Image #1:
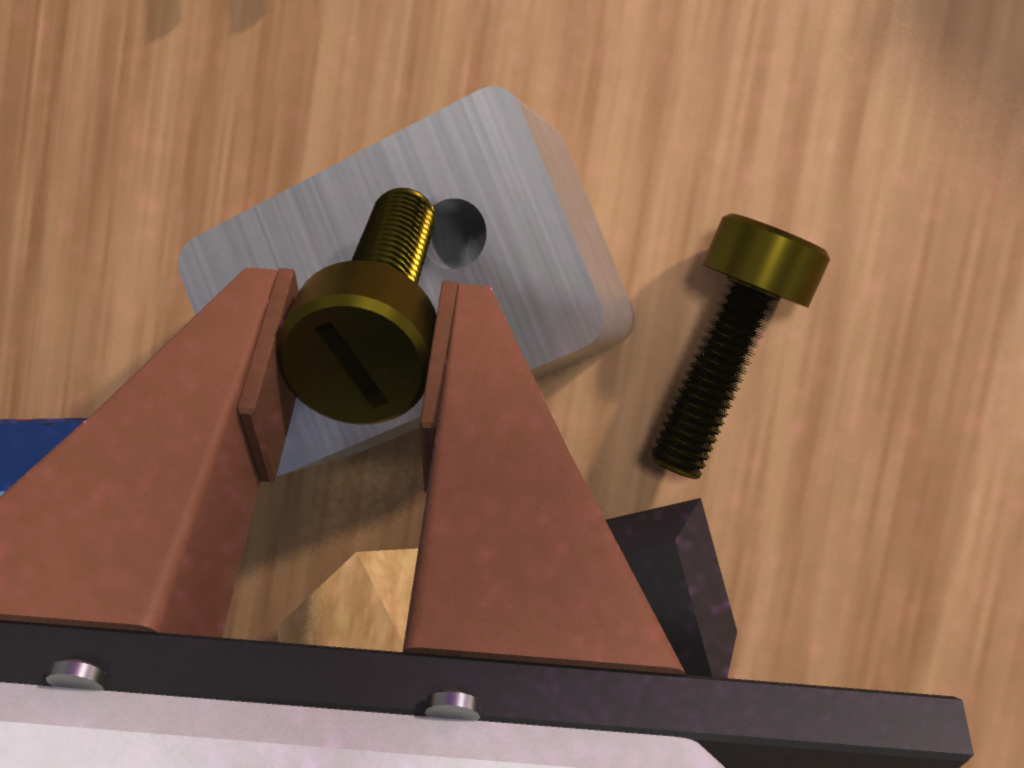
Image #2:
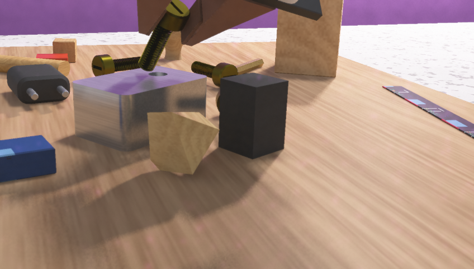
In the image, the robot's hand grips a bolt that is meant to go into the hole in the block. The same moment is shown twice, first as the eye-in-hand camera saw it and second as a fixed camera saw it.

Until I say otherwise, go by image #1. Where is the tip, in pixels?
[404, 215]
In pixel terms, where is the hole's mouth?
[453, 233]
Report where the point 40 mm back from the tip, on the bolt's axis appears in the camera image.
[357, 352]
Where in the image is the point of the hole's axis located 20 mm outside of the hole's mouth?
[404, 221]
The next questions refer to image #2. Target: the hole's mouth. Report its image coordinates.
[157, 74]
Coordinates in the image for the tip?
[145, 66]
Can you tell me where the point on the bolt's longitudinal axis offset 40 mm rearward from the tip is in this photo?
[172, 11]
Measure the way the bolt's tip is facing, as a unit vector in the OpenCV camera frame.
[-0.45, 0.67, 0.59]
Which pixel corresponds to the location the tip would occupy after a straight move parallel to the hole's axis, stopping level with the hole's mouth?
[145, 74]
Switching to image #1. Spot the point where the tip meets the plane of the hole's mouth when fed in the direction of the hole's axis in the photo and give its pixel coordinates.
[415, 218]
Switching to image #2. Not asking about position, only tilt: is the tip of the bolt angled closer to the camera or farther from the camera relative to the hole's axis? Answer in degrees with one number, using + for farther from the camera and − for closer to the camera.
+25.9
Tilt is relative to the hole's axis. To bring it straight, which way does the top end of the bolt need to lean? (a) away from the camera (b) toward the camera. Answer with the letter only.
a
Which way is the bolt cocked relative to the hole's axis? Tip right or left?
left
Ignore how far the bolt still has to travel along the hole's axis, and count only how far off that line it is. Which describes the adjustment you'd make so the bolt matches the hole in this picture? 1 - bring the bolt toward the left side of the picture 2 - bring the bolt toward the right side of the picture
2
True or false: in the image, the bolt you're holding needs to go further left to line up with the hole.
False
